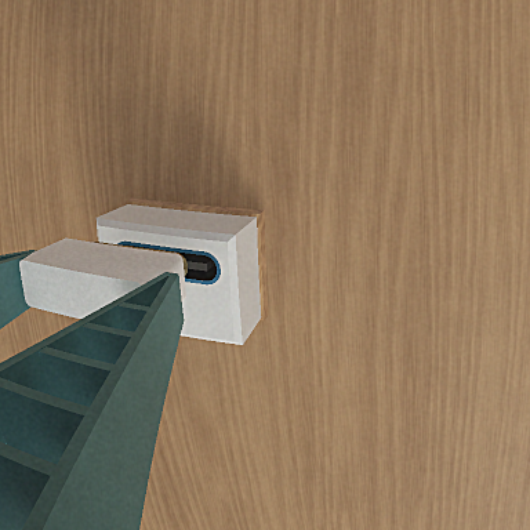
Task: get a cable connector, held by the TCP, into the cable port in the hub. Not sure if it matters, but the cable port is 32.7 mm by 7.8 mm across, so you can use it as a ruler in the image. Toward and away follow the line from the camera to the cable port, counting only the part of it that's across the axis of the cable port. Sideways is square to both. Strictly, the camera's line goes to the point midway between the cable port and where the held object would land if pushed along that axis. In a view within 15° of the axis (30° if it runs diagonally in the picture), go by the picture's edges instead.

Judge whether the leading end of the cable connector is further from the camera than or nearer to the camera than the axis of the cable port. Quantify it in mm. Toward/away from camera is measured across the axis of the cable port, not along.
Further, 2.2 mm
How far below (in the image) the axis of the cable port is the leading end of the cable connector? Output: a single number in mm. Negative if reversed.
-5.2
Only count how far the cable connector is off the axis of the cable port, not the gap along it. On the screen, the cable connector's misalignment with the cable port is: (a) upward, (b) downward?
(a) upward
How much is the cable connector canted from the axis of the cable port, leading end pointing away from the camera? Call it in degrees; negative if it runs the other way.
0.0
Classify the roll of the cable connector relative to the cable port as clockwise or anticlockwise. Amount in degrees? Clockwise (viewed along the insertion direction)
Anticlockwise, 0.8 degrees
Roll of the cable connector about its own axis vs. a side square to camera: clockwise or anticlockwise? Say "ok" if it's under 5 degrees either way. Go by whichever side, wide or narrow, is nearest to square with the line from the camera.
Clockwise
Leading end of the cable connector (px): (136, 259)
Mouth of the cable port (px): (164, 262)
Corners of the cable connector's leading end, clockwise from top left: (88, 239), (186, 252), (188, 279), (91, 264)
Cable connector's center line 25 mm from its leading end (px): (86, 290)
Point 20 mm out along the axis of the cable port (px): (131, 286)
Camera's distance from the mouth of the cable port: 15.9 cm
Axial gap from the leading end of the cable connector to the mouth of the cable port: 8.2 mm
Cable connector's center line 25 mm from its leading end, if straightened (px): (86, 290)
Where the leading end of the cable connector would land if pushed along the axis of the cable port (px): (149, 251)
